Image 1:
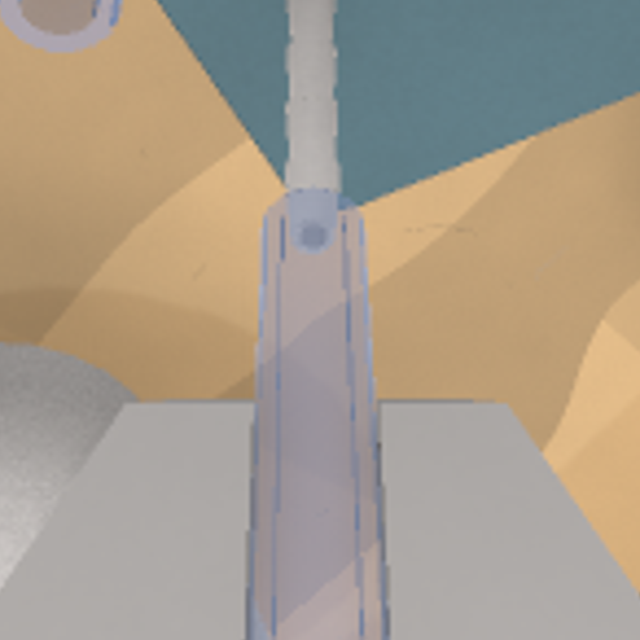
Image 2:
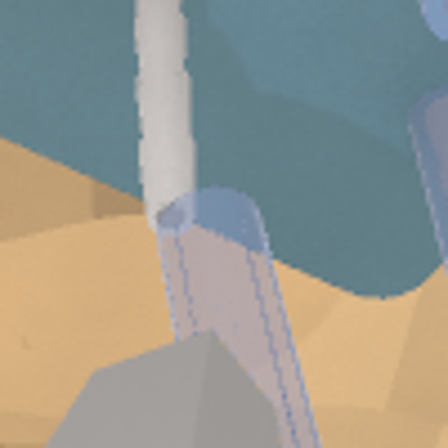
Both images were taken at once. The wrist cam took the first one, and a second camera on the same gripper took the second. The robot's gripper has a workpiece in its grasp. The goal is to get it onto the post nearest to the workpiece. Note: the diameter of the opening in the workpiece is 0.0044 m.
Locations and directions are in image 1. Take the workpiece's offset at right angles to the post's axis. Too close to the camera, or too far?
Too close.

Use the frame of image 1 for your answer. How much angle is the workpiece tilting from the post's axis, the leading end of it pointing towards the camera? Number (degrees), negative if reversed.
-5.7

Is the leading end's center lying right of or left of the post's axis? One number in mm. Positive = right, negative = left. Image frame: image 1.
0.0
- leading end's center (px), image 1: (313, 227)
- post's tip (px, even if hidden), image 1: (312, 236)
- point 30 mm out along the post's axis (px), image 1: (315, 635)
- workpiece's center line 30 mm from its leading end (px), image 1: (317, 597)
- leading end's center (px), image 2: (208, 225)
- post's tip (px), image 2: (170, 218)
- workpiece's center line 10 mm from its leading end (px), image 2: (233, 338)
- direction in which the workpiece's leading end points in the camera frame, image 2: [-0.16, -0.46, 0.87]
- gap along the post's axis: 2.1 mm
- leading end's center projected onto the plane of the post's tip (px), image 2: (206, 202)
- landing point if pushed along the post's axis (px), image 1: (313, 206)

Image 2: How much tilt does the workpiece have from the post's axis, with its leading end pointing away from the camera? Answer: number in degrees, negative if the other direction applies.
2.4

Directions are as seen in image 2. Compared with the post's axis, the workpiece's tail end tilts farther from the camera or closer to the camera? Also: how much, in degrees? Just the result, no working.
closer, 2.4°
